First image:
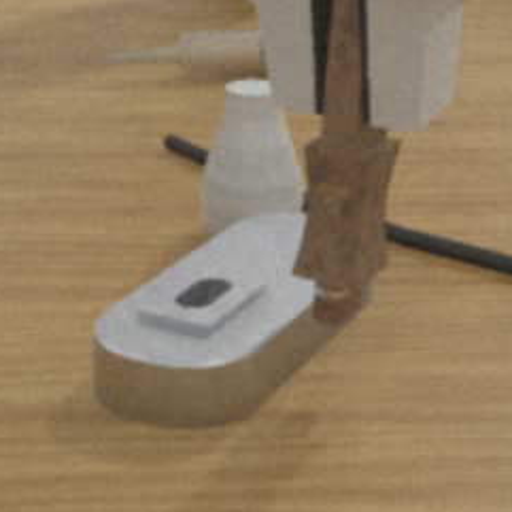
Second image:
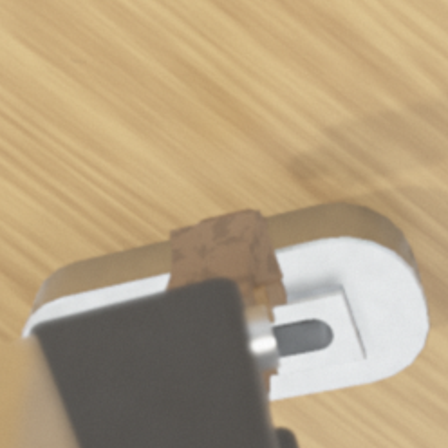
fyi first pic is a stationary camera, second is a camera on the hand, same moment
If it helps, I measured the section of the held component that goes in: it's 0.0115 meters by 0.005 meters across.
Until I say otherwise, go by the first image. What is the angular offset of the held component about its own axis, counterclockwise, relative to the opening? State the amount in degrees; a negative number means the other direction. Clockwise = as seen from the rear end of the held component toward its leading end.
1

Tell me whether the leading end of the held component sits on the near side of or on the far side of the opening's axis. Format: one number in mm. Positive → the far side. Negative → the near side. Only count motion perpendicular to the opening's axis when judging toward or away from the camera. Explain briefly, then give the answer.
The first image: leading end at (336, 311), opening at (203, 292)
The second image: leading end at (230, 227), opening at (293, 338)
Let g be the gap along the axis, d the offset away from the first image's camera, and s the offset to the right in the first image
s ≈ 20.9 mm
In the first image it looks -2.7 mm out along the axis: 0.92 g + 0.4 d - 0.02 s = -2.7
In the second image it looks -8.6 mm across the axis (right is positive): -0.76 d - 0.65 s = -8.6
Solving: g = 0.4 mm, d = -6.6 mm
Answer: -6.6

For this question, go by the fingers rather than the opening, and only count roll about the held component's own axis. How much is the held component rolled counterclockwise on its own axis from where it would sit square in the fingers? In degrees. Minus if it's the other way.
5

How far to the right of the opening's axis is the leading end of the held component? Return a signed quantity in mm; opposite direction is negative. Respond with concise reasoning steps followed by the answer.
Leading end at (336, 311), opening at (203, 292)
Gap along the axis ≈ 0.4 mm
Pushed straight in, it lands at (336, 314)
Its miss has a component of 132.8 px right
Scale that way ≈ 6.35 px/mm
Offset = 132.8 / 6.35 = 20.9 mm
Answer: 20.9

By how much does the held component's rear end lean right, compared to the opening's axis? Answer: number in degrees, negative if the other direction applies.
4

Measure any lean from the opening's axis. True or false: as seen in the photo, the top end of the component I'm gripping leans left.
False

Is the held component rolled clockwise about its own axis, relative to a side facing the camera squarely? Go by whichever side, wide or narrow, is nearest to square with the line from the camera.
yes
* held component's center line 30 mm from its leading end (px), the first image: (355, 126)
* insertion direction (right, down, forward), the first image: [-0.02, 0.98, 0.20]
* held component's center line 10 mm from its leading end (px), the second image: (224, 265)
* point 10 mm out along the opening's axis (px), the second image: (295, 386)
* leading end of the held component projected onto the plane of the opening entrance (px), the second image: (230, 226)

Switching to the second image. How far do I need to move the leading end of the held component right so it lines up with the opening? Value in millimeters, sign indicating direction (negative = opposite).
9.6
